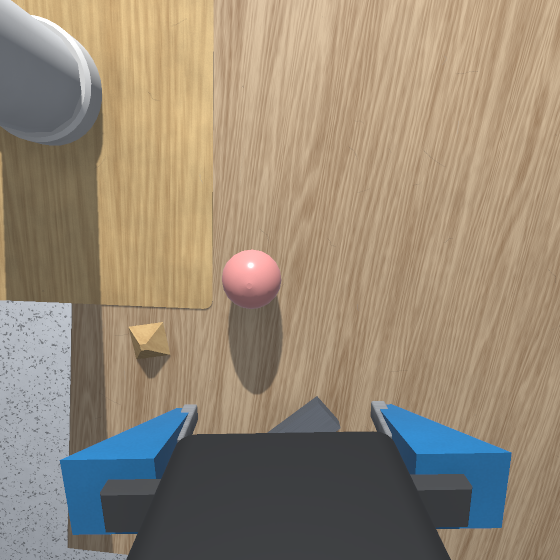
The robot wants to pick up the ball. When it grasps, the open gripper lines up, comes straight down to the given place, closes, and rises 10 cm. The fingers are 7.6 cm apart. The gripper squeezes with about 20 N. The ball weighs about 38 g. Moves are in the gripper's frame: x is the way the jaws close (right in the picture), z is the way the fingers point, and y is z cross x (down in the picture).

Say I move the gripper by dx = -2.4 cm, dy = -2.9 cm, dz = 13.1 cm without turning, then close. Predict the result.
It slips out of the fingers as they lift.

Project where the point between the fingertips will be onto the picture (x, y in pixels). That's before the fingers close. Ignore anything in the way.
(251, 283)

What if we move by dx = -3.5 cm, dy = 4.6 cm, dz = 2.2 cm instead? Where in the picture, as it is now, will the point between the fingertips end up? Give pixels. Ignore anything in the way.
(219, 465)

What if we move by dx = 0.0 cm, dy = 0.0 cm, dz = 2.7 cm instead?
(283, 380)

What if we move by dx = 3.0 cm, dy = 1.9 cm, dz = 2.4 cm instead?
(341, 415)

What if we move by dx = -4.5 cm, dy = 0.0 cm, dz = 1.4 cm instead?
(189, 395)
